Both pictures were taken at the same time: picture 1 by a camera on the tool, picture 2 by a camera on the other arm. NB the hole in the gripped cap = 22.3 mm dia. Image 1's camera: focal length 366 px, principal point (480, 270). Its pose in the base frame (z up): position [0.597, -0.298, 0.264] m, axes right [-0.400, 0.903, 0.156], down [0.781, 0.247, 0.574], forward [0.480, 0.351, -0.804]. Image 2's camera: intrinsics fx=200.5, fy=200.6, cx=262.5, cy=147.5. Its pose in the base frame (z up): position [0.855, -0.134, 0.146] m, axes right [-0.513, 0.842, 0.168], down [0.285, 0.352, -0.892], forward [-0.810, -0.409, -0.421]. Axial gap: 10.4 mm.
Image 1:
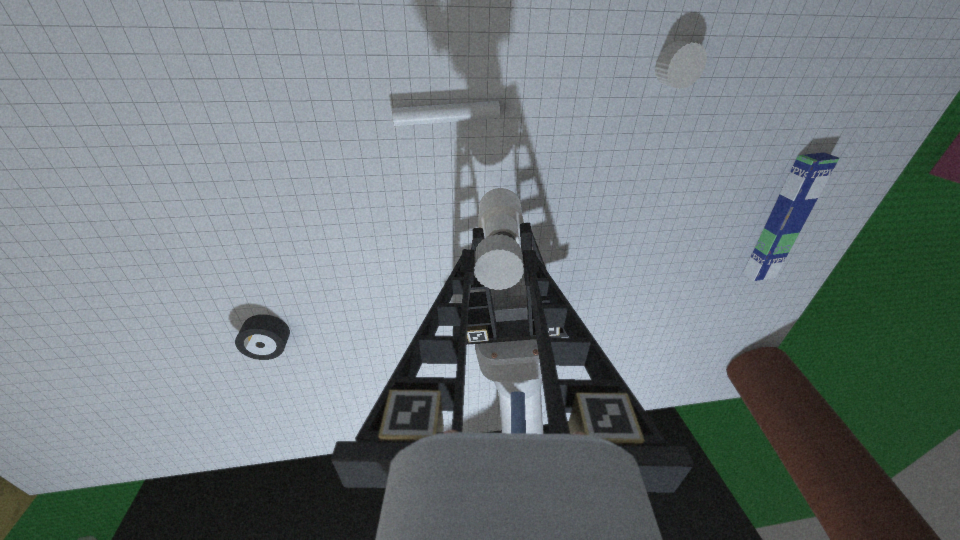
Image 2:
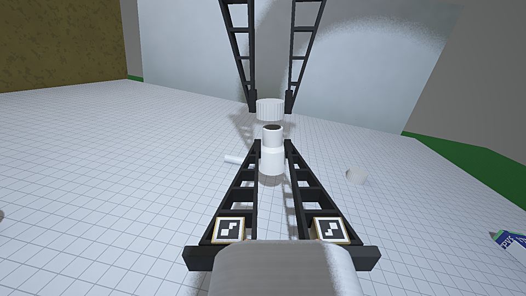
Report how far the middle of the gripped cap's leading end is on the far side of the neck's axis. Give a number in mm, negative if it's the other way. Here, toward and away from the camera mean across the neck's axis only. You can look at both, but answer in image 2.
-1
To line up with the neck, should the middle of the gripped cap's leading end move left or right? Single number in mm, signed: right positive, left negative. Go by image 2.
3
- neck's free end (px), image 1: (502, 243)
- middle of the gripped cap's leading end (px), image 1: (498, 254)
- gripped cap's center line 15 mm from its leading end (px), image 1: (498, 270)
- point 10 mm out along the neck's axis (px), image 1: (503, 253)
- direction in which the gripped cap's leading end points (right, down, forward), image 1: [0.02, -0.59, 0.81]
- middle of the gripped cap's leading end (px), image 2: (270, 117)
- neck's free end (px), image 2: (272, 127)
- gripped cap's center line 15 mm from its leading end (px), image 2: (270, 101)
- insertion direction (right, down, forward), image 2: [0.00, 0.91, 0.42]
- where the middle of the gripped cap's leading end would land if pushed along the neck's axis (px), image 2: (270, 127)
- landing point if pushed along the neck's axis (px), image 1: (497, 244)
